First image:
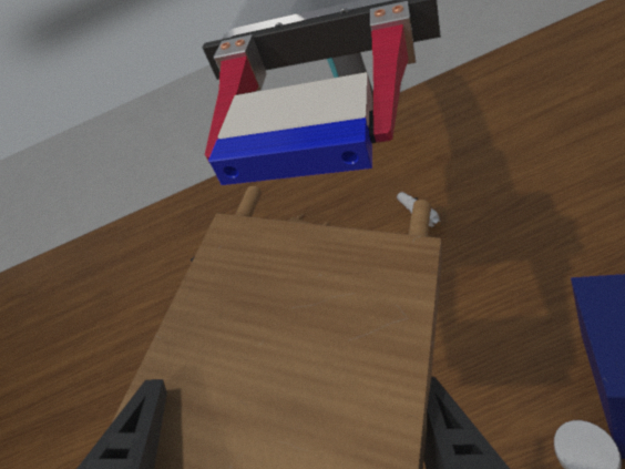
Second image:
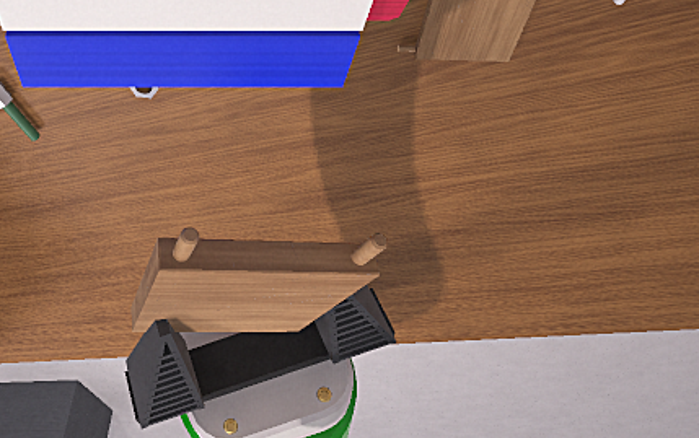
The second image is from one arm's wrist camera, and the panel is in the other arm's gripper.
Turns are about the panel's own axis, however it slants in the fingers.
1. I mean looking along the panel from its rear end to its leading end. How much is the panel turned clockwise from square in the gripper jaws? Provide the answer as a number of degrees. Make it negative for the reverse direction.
-15
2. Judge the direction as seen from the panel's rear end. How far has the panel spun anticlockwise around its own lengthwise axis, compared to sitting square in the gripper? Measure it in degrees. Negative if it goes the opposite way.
+15
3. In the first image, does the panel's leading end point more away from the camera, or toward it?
away
